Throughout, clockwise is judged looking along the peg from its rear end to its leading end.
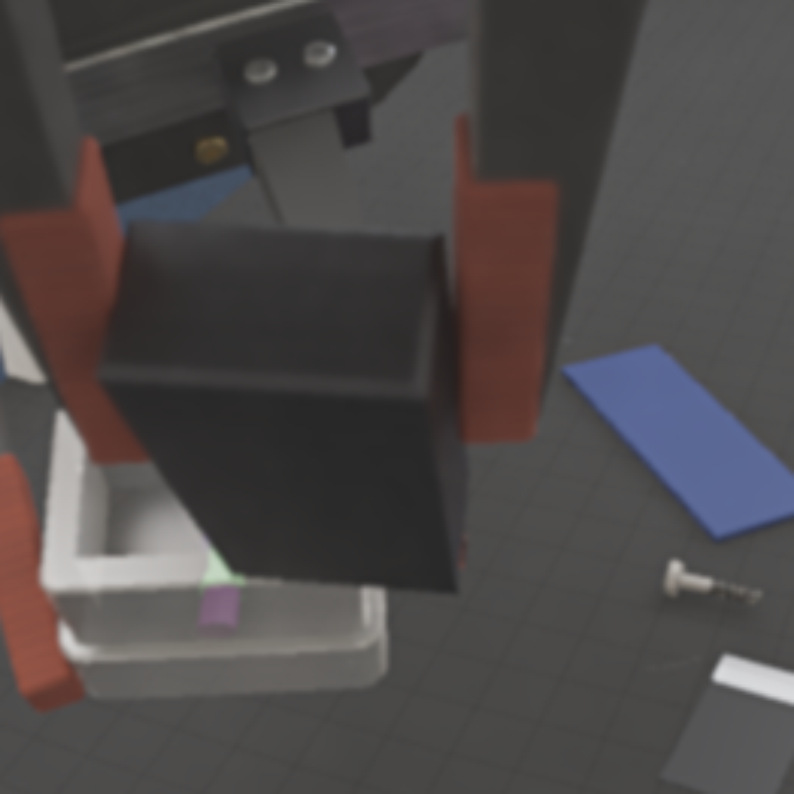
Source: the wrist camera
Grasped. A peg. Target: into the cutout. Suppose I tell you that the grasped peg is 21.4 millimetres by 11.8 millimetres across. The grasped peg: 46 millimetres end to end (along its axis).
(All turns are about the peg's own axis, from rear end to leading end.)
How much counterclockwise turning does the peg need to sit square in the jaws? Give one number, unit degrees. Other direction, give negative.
+9
